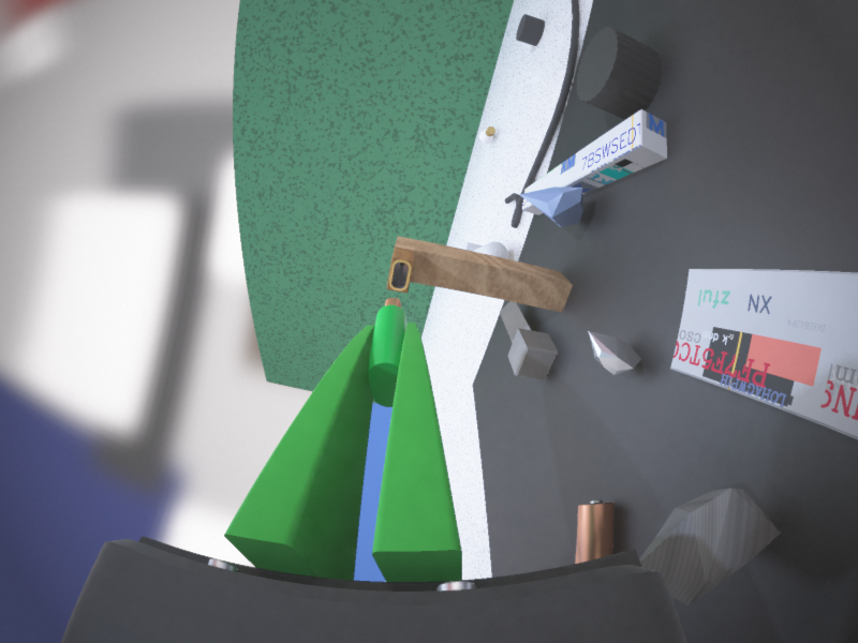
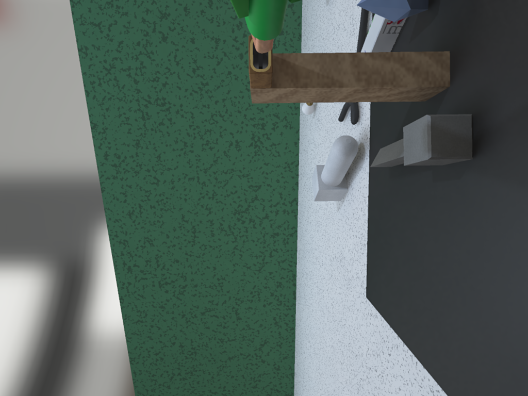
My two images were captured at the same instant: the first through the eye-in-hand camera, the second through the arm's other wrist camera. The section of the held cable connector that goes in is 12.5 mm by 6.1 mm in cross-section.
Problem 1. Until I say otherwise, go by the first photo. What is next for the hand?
Tilt the held cable connector's tail end 2.1 deg left, pivoting on its tip. Turn it 15.9 deg clockwise, as seen from its tail end. Move the held cable connector 6.4 mm to the near side. Then push it straight in.

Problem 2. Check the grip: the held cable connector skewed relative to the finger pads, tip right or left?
left

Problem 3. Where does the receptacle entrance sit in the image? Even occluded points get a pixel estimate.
(400, 275)

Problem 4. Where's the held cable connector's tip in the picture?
(394, 311)

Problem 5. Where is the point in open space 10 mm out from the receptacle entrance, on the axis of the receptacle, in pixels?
(398, 283)

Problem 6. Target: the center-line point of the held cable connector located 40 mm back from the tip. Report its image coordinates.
(388, 369)

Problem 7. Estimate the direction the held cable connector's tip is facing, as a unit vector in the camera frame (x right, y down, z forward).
[-0.04, -0.48, 0.88]

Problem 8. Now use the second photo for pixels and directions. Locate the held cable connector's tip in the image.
(260, 35)

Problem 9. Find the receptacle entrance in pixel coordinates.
(260, 54)

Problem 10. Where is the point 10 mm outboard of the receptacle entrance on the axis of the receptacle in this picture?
(260, 40)

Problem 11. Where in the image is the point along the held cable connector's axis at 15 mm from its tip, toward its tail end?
(262, 4)

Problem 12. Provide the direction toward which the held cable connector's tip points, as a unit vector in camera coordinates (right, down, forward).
[-0.04, 0.00, 1.00]

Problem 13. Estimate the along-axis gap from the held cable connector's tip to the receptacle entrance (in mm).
24.3 mm

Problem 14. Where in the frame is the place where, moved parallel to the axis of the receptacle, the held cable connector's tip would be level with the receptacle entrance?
(261, 68)

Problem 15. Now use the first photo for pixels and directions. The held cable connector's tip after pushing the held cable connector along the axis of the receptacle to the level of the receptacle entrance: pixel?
(398, 288)

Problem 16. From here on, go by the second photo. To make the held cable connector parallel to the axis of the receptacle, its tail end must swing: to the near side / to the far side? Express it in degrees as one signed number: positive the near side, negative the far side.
-0.1

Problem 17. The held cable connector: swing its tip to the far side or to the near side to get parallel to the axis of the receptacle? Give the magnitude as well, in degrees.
near side, 0.1 deg

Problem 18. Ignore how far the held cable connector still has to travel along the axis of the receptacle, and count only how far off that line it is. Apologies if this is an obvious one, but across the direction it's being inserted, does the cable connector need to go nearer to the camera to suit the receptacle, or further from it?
further
